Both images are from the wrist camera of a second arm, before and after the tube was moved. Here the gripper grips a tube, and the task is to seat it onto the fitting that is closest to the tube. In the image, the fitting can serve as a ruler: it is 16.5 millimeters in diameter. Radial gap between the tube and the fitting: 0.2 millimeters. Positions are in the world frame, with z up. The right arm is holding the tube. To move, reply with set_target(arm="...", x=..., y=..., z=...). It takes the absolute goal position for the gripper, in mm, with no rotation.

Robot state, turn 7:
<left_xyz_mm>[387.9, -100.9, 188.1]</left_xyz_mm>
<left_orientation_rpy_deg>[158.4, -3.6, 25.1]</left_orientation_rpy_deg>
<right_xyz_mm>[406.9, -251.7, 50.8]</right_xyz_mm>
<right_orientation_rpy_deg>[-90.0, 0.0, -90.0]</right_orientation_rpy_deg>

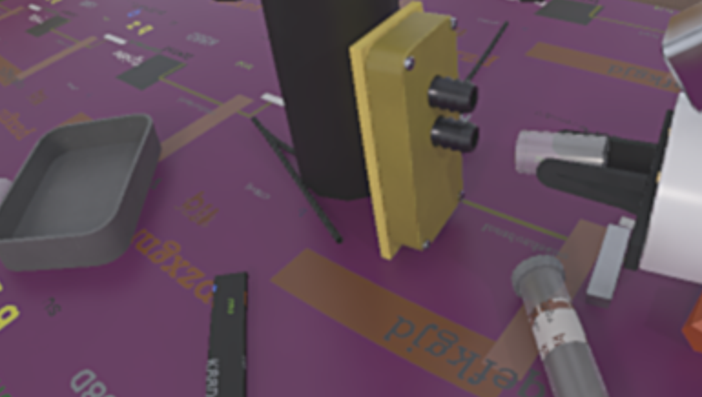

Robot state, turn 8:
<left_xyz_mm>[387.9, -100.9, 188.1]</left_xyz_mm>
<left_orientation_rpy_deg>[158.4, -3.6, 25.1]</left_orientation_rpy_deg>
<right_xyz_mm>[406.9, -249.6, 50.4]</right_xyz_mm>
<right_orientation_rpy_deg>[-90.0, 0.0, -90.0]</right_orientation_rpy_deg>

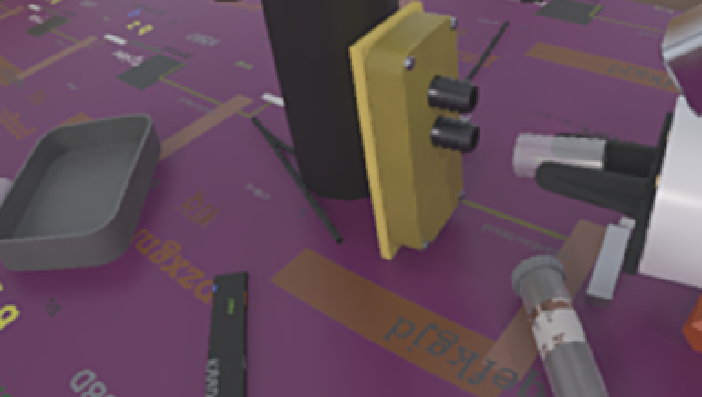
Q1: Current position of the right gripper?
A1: [406.9, -249.6, 50.4]
